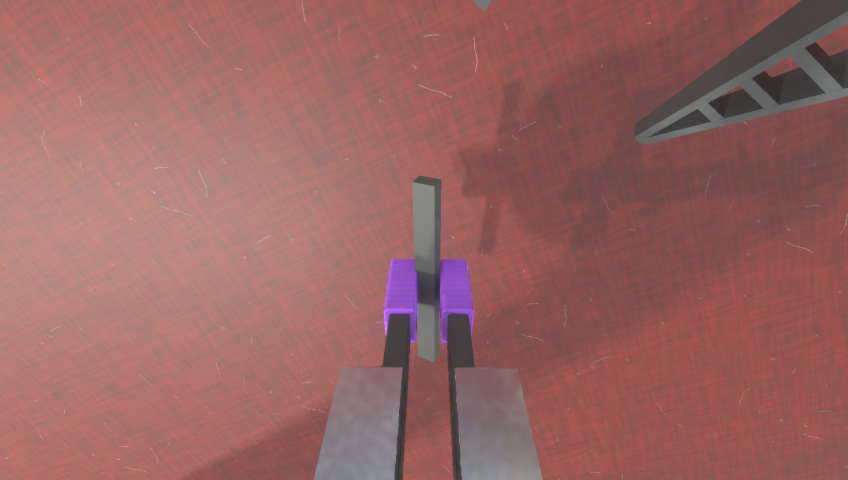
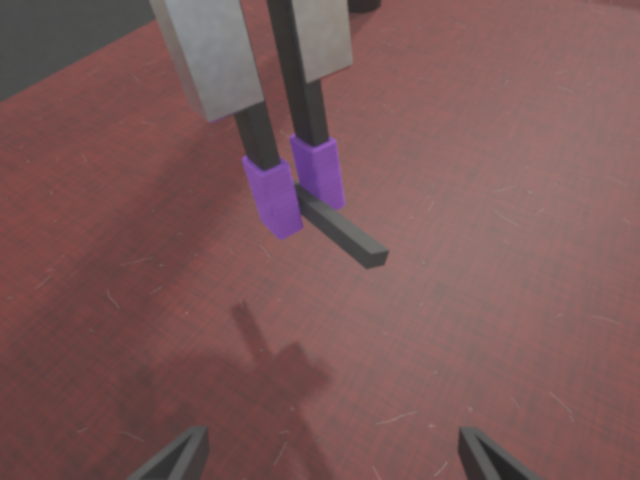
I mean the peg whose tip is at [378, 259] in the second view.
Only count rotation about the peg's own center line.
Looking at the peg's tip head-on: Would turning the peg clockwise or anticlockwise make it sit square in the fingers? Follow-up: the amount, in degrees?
24° anticlockwise

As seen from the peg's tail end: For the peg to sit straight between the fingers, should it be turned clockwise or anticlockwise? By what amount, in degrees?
24° clockwise

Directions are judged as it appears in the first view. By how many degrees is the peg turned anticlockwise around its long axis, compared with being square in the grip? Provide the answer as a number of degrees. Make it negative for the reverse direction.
-24
